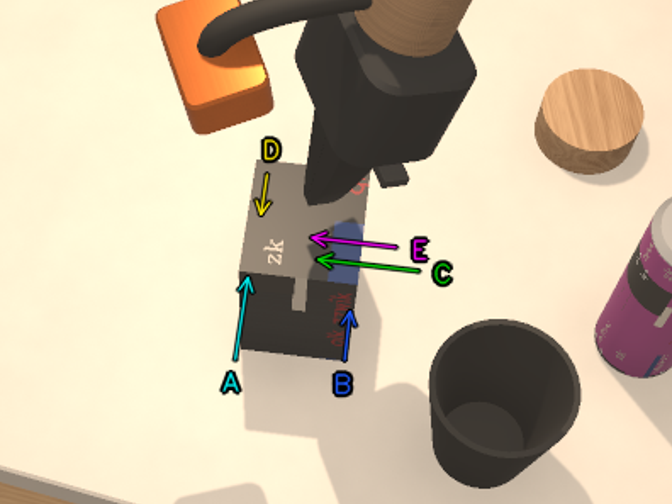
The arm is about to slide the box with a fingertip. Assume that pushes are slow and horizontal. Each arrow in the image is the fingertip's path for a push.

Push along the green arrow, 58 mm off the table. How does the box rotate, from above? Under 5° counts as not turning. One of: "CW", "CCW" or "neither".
neither

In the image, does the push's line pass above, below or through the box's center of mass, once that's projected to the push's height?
Through it

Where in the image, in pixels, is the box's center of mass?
[303, 264]

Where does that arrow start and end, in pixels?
From [418, 271] to [318, 259]
